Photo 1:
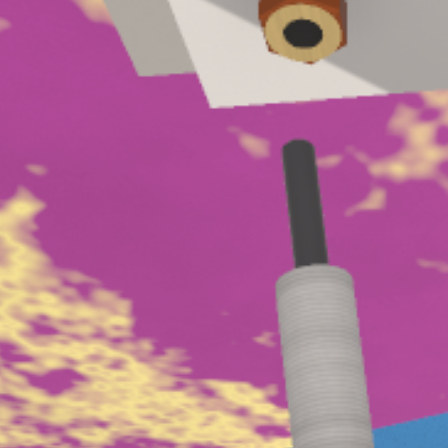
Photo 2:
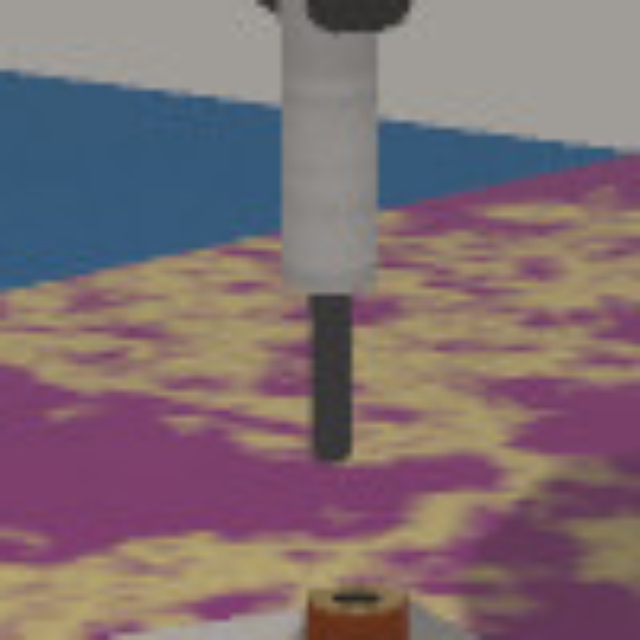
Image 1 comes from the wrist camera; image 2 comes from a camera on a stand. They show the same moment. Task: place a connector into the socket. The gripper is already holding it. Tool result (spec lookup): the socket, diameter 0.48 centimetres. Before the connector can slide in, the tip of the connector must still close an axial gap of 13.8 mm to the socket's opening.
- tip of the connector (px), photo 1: [297, 145]
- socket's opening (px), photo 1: [303, 33]
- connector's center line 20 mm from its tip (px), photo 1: [315, 300]
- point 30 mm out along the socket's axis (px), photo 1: [297, 254]
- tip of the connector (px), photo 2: [330, 459]
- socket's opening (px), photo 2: [357, 598]
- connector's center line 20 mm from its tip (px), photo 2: [330, 258]
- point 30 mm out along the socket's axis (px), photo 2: [359, 289]
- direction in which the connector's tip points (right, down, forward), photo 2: [0.00, 0.95, 0.31]
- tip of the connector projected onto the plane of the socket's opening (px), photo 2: [329, 599]
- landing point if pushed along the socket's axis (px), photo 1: [300, 50]

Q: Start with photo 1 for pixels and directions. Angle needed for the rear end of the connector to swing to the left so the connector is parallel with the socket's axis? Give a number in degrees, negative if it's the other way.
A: 7

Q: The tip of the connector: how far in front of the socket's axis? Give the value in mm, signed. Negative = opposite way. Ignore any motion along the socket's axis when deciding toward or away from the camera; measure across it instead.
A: -2.6

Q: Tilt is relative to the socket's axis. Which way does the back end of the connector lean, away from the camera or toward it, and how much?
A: Away from the camera, 3 degrees.

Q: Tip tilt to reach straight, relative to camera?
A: 3° away from the camera.
